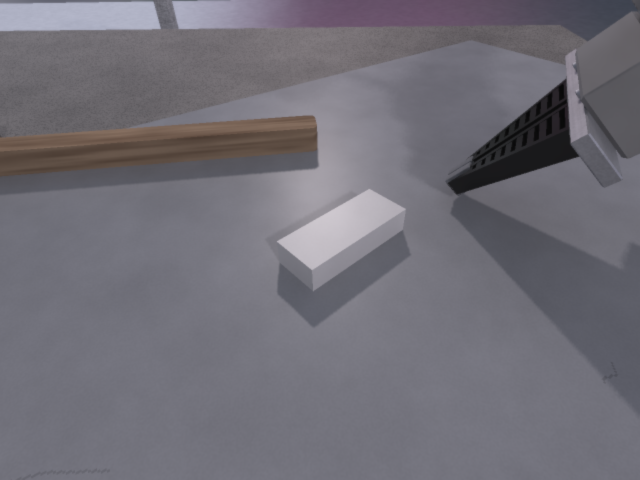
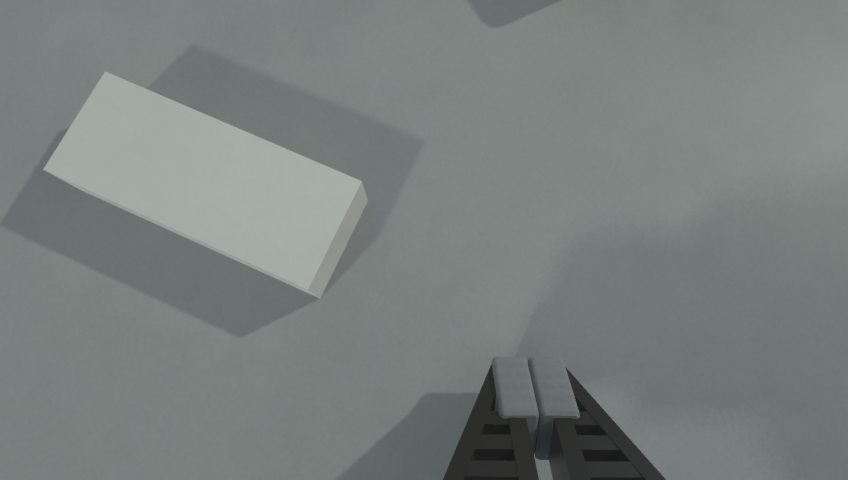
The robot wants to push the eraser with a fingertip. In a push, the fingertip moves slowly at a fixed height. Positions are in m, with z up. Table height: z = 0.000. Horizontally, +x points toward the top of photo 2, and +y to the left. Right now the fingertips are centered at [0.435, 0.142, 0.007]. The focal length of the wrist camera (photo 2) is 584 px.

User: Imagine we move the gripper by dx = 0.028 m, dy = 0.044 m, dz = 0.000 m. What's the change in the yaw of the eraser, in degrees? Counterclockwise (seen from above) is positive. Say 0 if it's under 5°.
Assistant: 0

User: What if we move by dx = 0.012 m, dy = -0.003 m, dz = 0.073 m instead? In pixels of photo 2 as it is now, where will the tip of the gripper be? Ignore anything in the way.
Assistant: [721, 212]
